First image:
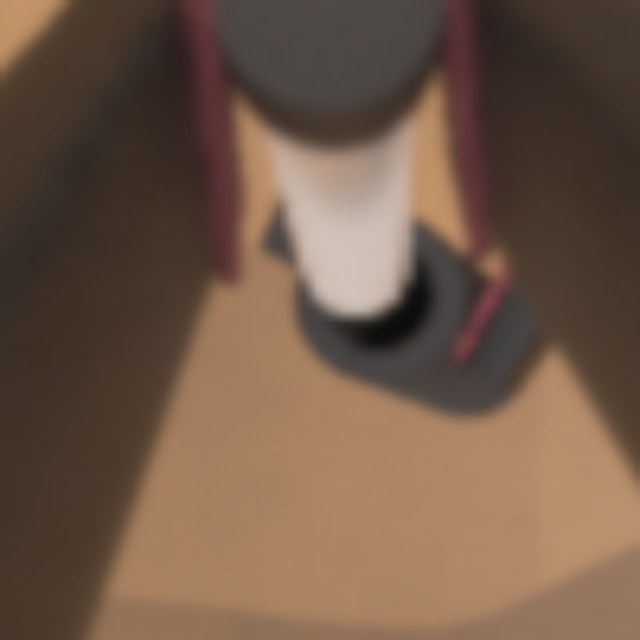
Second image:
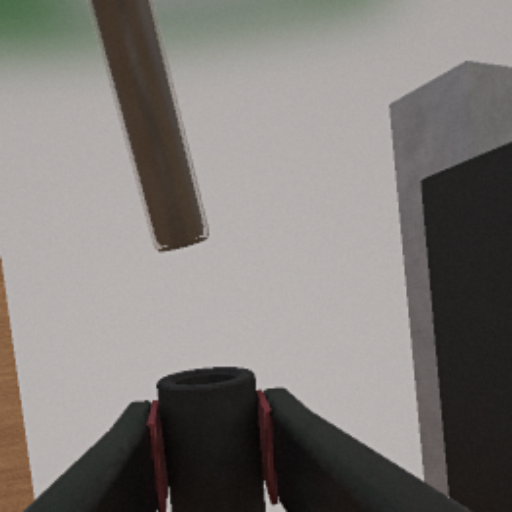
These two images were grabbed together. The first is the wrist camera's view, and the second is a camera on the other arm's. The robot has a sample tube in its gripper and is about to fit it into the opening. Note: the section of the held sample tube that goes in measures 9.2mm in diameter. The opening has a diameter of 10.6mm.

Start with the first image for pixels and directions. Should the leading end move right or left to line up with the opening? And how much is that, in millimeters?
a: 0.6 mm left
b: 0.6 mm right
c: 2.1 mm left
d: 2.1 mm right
c
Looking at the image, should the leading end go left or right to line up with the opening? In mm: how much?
2.1 mm left
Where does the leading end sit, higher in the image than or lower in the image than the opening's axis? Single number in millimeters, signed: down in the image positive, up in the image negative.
-0.5
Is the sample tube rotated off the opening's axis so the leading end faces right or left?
left
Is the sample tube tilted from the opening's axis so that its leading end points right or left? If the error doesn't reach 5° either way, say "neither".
left
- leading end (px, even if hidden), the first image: x=355, y=262
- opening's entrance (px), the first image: x=377, y=295
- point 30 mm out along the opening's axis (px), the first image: x=312, y=257
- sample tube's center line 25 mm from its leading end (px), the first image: x=351, y=222
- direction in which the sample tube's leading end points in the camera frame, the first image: [0.01, 0.19, 0.98]
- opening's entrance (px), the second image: x=205, y=376
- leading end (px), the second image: x=182, y=244
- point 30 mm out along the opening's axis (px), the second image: x=187, y=189
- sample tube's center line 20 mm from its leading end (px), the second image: x=148, y=110
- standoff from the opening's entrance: 21.8 mm
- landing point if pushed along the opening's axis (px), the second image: x=196, y=379
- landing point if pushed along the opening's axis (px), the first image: x=399, y=290
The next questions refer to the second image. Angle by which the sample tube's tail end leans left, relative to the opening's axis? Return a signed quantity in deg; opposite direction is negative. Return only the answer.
8.8
